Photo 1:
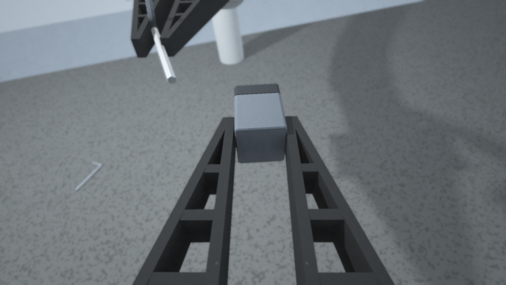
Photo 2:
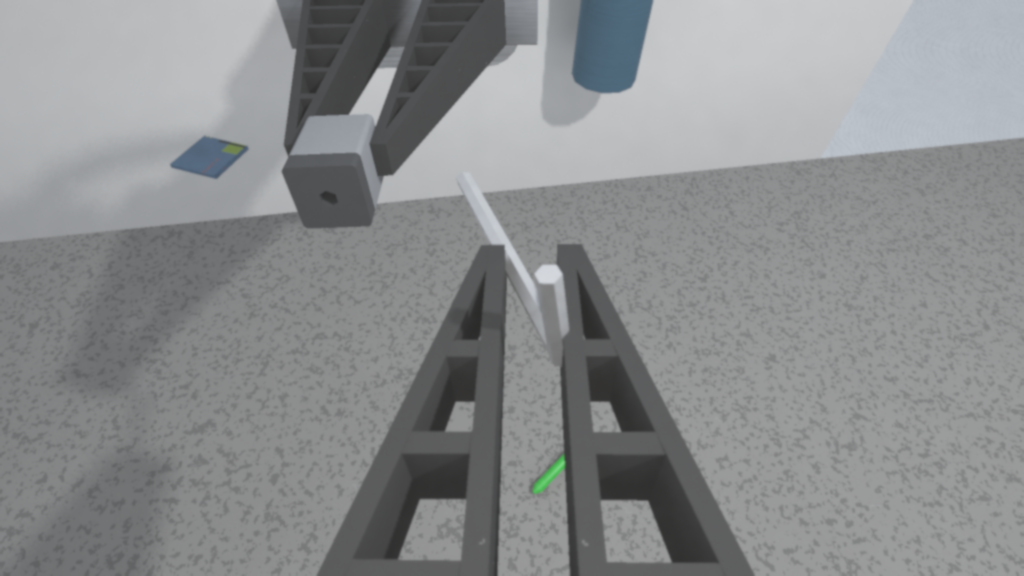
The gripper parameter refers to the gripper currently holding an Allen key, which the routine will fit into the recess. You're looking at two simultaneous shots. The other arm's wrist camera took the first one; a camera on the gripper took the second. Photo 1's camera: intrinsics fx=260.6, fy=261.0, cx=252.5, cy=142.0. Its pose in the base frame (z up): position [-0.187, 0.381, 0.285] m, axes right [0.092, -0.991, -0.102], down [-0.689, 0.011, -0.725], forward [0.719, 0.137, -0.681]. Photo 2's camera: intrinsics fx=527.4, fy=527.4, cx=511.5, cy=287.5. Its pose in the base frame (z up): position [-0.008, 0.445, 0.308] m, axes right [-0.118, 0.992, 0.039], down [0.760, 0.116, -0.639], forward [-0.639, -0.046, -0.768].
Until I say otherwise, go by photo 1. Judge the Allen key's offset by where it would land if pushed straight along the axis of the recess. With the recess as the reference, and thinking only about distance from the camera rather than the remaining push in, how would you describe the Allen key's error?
Closer to the camera than the target
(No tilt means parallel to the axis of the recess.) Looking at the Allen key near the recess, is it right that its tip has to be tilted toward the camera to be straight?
No
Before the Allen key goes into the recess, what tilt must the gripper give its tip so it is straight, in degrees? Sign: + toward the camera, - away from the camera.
-3.9°
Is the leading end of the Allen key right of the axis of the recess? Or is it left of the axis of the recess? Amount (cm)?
Left, 3.44 cm
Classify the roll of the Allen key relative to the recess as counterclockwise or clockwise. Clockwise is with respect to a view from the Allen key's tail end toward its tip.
Counterclockwise
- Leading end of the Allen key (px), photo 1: (171, 80)
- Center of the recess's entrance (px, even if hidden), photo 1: (256, 103)
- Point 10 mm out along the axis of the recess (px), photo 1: (255, 88)
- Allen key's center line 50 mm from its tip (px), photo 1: (154, 29)
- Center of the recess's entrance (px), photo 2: (328, 198)
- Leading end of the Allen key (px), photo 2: (463, 178)
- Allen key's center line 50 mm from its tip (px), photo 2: (558, 348)
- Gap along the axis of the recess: 0.65 cm
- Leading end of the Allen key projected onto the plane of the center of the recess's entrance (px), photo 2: (464, 161)
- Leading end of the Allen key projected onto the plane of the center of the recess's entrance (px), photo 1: (169, 89)
